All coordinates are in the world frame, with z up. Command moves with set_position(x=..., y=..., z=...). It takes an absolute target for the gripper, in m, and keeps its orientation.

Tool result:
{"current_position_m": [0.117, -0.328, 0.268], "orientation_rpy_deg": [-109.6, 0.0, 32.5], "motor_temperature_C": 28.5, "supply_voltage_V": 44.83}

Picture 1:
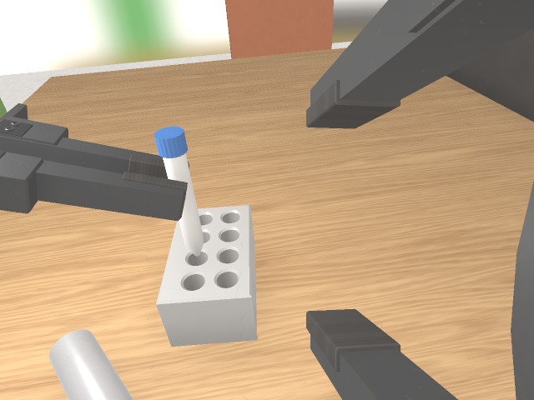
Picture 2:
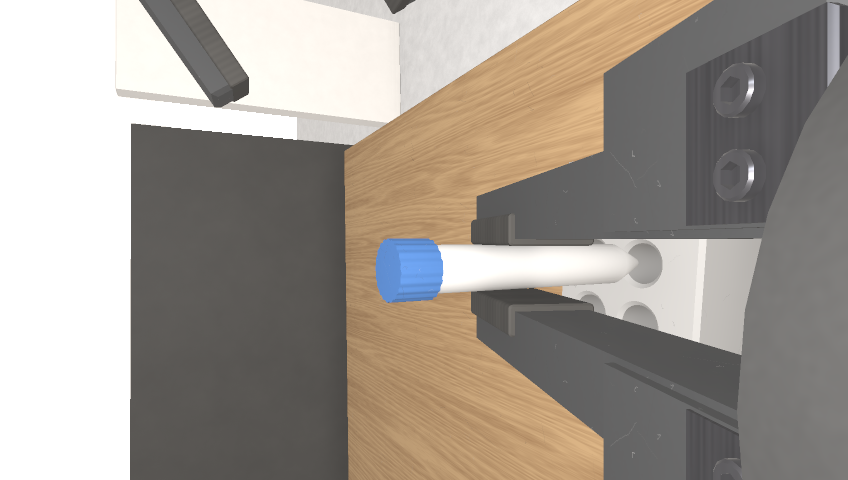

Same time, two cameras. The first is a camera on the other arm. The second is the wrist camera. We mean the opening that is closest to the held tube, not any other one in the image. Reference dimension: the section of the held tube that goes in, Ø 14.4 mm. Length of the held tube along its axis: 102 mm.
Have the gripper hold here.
set_position(x=0.117, y=-0.328, z=0.268)
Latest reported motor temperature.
28.5 C
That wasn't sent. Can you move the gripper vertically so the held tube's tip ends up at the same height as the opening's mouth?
set_position(x=0.117, y=-0.328, z=0.265)
